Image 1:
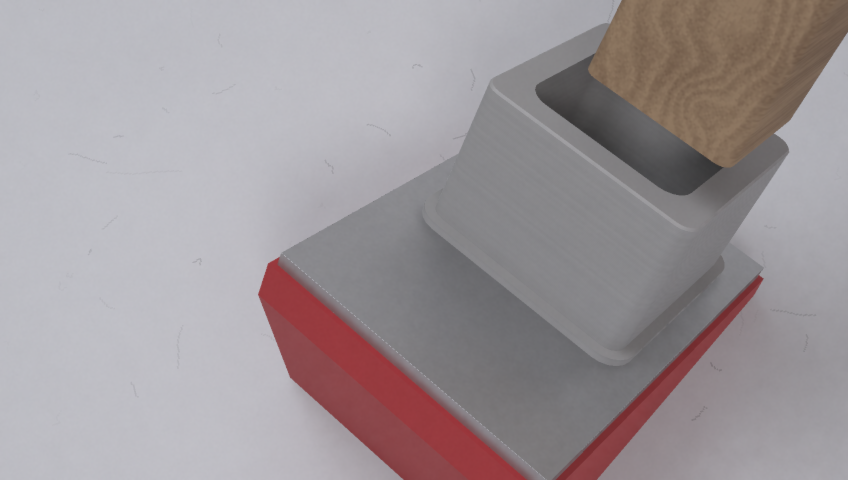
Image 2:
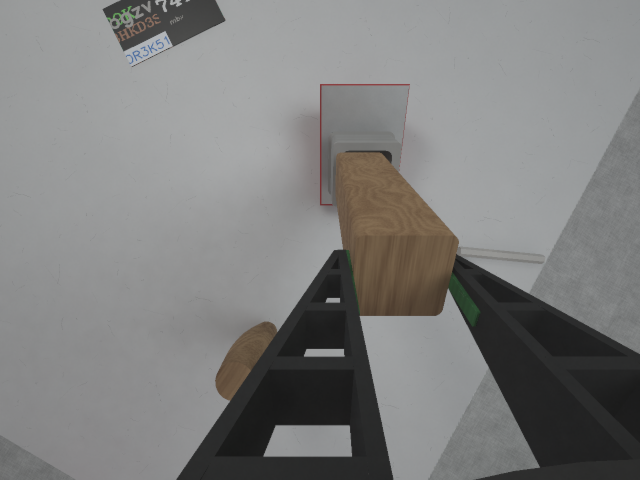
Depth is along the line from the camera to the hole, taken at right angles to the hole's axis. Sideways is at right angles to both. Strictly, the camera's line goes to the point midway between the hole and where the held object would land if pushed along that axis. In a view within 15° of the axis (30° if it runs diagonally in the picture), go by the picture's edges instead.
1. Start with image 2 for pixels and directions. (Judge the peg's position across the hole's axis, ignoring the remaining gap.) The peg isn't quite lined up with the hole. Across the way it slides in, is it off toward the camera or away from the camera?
toward
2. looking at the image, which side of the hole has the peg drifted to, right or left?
left
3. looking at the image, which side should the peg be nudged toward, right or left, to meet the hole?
right
